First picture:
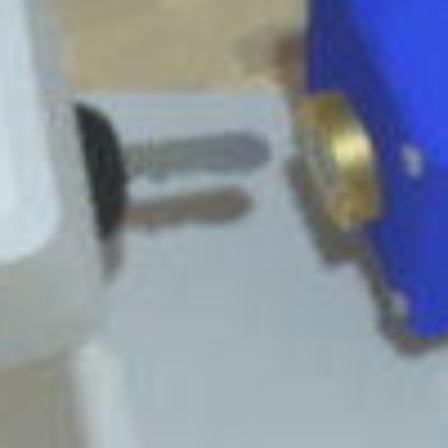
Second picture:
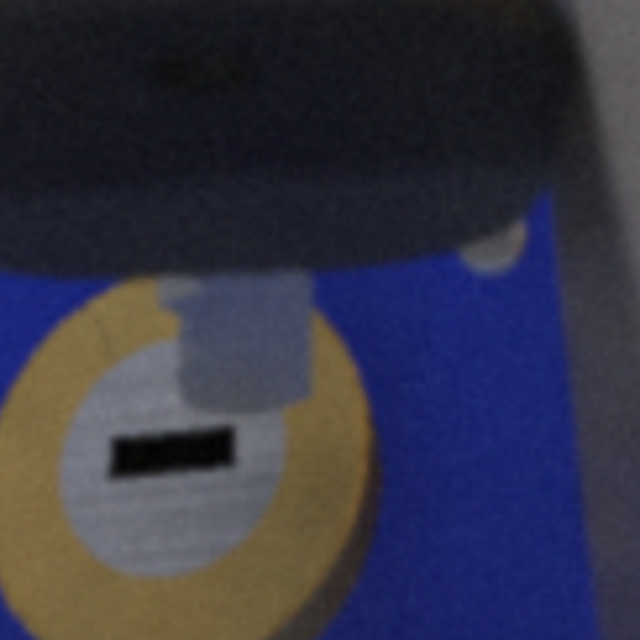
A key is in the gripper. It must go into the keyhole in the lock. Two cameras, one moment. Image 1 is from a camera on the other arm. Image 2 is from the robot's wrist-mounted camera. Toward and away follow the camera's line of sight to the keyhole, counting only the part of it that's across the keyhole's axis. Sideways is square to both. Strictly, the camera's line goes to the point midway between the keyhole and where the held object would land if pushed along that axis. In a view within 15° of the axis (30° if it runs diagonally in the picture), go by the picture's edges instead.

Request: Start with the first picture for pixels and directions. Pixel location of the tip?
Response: [268, 150]
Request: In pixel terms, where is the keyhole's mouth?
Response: [322, 165]
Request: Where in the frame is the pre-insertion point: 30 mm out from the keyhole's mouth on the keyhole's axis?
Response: [150, 222]
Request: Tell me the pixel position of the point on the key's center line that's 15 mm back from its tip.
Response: [179, 160]
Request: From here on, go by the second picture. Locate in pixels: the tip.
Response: [246, 393]
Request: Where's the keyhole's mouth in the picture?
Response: [173, 452]
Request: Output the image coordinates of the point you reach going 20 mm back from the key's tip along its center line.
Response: [232, 271]
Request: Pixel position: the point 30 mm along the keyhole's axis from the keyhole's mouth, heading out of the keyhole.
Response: [35, 207]
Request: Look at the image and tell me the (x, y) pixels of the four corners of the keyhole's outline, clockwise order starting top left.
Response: [110, 437], [237, 424], [236, 468], [107, 482]
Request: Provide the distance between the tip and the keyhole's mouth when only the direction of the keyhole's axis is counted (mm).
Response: 7.4
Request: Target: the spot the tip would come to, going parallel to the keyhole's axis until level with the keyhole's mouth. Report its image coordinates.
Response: [270, 445]
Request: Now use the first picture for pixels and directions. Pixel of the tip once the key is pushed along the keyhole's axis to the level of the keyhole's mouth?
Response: [309, 137]
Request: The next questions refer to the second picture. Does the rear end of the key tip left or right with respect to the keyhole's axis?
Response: Right
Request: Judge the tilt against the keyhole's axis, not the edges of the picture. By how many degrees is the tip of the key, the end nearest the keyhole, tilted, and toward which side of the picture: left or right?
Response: 4° to the left
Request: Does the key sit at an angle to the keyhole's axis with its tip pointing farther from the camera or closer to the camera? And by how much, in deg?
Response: 11° farther
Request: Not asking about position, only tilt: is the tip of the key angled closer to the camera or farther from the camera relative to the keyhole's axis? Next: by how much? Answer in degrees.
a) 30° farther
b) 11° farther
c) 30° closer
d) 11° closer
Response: b
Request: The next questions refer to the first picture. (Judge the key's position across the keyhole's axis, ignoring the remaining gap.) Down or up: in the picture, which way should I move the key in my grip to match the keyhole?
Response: down
